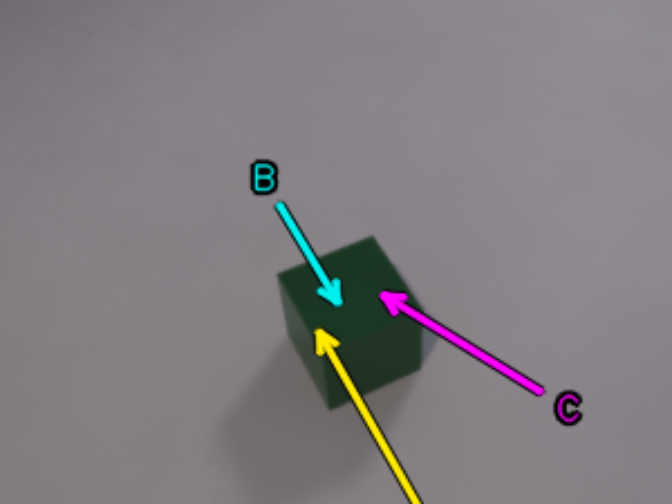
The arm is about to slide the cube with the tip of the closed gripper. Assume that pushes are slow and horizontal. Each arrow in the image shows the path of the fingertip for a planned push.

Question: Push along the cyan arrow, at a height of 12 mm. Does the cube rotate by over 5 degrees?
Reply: No

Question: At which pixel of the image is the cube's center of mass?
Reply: [351, 323]

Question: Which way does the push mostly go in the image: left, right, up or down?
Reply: down

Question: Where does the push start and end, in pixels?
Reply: From [279, 205] to [337, 301]
